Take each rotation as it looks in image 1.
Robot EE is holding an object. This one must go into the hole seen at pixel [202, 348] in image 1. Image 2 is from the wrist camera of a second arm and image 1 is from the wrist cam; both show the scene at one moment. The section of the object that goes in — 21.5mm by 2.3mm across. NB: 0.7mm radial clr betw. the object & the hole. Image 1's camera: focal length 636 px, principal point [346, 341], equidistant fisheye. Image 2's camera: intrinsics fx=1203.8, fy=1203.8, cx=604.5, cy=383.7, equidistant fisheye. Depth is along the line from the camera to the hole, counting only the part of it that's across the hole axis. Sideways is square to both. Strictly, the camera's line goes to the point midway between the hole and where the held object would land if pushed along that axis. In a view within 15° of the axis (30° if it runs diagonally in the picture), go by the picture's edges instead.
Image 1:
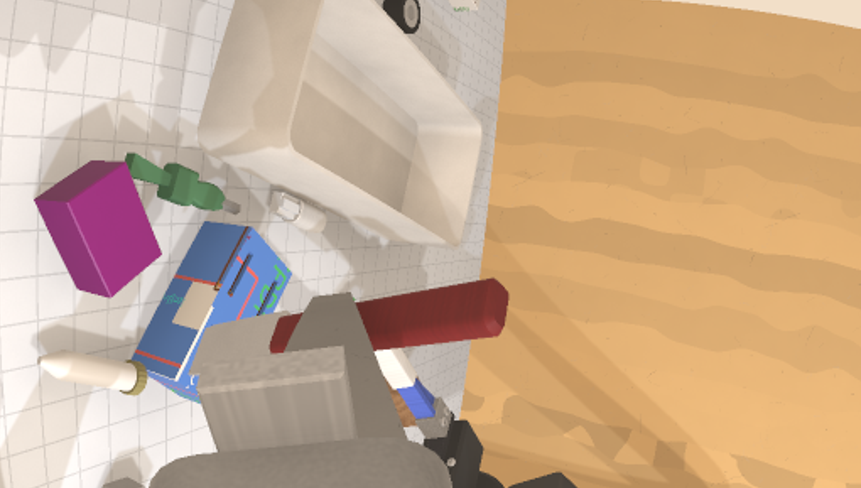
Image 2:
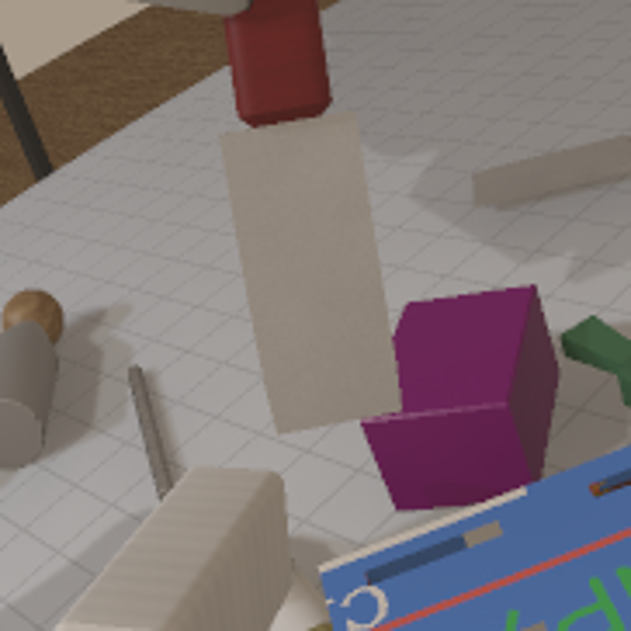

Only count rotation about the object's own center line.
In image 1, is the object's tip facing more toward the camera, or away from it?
away

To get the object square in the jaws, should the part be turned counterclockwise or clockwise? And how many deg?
clockwise, 30°

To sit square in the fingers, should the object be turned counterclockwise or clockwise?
clockwise
